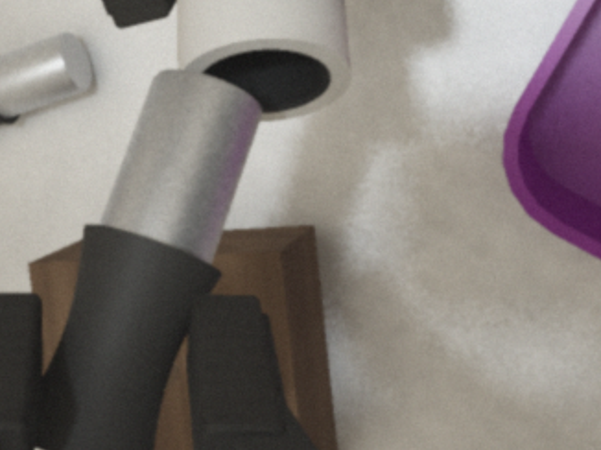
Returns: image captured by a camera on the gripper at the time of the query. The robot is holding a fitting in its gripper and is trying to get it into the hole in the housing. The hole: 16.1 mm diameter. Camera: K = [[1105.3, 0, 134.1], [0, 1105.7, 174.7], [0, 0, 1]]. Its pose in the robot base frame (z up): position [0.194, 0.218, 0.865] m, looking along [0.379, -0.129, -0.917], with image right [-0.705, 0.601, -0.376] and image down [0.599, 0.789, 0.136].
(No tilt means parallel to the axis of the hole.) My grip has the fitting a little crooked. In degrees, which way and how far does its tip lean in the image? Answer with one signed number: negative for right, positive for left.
-21°
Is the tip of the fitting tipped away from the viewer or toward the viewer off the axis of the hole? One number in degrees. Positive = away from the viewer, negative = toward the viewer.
-10
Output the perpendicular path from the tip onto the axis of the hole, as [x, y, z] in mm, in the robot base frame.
[-3.8, 5.0, -4.7]
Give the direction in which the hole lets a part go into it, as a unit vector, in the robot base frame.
[-0.39, -0.77, -0.50]
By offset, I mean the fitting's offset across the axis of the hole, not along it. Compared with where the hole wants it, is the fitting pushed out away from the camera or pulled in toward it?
Pulled in
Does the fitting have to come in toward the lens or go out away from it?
out
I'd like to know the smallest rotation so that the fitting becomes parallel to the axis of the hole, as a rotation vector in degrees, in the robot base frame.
[-3, -11, 20]
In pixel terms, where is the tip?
[208, 93]
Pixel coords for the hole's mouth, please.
[263, 83]
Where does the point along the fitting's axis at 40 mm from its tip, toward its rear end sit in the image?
[101, 396]
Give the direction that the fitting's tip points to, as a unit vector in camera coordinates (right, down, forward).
[0.34, -0.92, 0.20]
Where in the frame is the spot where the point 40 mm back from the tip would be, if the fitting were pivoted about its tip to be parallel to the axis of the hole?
[217, 407]
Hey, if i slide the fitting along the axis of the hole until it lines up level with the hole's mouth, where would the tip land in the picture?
[208, 73]
